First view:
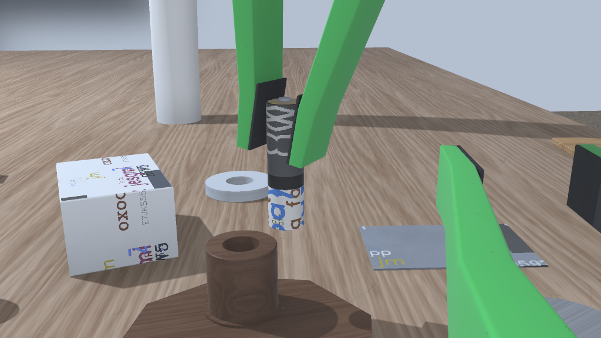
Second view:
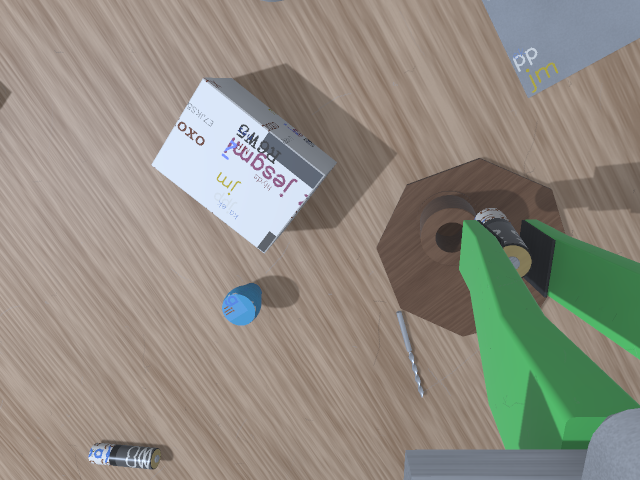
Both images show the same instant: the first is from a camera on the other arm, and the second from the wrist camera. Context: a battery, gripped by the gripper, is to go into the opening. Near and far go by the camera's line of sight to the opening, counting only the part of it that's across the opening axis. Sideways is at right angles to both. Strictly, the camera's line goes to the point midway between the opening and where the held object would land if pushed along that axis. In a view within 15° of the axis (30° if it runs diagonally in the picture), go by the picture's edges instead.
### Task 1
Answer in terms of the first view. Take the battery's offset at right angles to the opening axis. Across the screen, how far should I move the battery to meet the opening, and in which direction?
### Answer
18.4 mm to the left

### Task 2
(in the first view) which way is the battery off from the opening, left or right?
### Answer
right

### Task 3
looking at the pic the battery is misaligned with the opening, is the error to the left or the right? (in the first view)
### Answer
to the right
